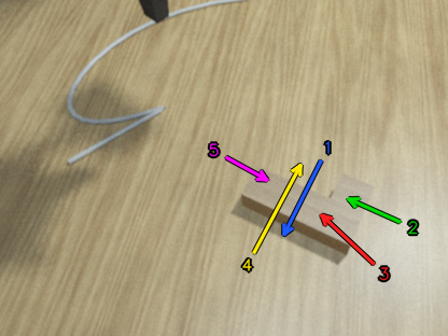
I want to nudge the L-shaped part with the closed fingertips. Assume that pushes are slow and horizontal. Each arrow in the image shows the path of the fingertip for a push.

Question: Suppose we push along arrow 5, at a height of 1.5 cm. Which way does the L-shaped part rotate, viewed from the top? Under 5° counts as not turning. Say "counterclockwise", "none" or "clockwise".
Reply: none
